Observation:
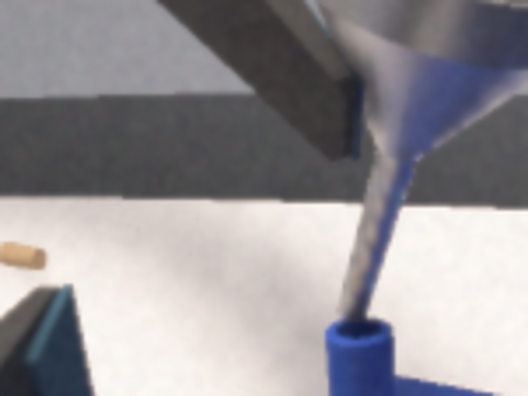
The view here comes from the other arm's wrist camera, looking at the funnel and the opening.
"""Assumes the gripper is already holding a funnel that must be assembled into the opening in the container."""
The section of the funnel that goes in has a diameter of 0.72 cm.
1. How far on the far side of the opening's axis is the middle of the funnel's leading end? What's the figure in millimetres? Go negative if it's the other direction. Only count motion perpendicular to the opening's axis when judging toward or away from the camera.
5

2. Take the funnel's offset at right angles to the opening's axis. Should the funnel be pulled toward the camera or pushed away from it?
pulled

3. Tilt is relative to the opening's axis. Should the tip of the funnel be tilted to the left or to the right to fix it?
The tip should be tilted to the right.

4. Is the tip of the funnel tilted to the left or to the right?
The tip is tilted to the left.

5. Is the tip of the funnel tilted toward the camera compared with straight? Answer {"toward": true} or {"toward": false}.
{"toward": false}

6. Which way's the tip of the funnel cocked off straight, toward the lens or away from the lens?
Away
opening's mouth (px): x=359, y=329
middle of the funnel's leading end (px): x=351, y=313
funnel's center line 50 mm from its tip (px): x=424, y=65
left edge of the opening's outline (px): x=335, y=330
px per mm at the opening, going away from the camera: 2.2
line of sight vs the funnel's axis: 56.5°
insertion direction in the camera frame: [0.03, 0.92, 0.39]
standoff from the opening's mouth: 1 mm
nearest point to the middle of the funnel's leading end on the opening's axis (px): x=358, y=323
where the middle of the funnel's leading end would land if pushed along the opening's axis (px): x=351, y=318
